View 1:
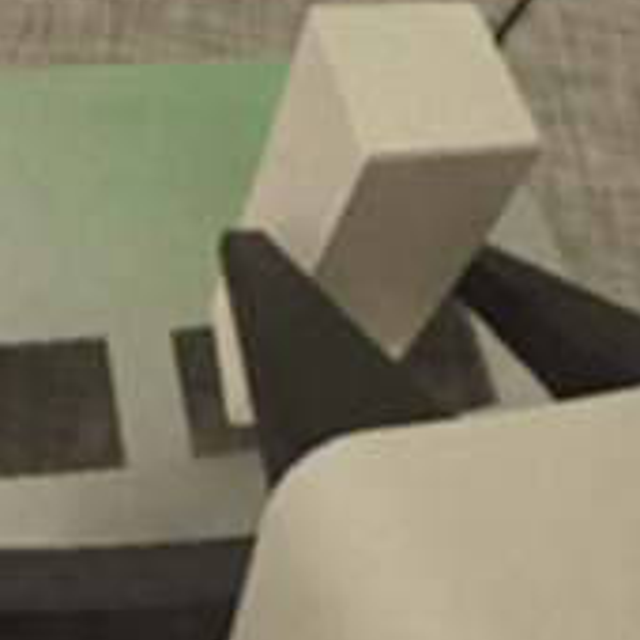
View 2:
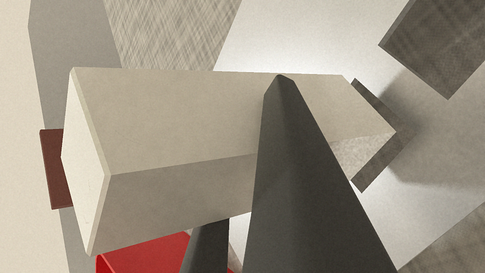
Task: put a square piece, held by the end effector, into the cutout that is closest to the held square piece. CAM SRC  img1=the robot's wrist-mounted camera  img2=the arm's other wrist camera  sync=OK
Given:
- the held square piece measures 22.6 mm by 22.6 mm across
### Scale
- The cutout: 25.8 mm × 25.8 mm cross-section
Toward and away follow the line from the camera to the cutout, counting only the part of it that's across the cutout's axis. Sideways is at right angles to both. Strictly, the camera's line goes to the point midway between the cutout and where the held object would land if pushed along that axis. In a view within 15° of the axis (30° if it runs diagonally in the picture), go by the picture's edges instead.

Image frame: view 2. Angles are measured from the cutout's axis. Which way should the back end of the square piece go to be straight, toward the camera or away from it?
Toward the camera, by 1.5°.
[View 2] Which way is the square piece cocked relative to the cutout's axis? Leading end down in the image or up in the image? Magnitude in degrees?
up, 1.7°
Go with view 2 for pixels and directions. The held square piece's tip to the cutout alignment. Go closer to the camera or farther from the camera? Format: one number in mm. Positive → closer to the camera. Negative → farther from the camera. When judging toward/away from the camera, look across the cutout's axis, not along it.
-3
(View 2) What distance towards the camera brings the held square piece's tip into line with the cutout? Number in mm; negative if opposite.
-3
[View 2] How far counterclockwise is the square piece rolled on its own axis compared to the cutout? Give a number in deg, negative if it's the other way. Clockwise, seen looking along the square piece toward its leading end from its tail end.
-3.1
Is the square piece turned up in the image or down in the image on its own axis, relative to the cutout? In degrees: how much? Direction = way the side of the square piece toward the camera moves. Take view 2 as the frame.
down, 3.1°
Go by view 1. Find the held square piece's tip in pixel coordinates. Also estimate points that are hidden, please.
(282, 358)
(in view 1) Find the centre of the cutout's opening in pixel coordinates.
(249, 384)
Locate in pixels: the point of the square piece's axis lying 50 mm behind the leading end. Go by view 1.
(374, 185)
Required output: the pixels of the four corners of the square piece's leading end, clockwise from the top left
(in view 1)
(214, 309), (327, 299), (352, 408), (232, 422)
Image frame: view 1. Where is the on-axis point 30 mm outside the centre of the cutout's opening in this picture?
(299, 302)
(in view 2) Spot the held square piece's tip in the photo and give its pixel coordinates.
(344, 130)
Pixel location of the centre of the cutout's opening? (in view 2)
(358, 135)
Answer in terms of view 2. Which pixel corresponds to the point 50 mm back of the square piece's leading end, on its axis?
(192, 149)
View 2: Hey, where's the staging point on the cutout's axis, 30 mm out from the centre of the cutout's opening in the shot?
(291, 142)
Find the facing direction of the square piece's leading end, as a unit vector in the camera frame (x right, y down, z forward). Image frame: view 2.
[0.79, -0.09, 0.60]
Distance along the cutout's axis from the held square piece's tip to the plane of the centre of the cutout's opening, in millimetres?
10 mm
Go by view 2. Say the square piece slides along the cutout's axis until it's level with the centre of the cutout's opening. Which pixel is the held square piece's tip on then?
(365, 129)
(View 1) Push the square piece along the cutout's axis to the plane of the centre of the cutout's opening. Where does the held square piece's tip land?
(266, 384)
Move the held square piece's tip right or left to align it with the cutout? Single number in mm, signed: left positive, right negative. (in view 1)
3
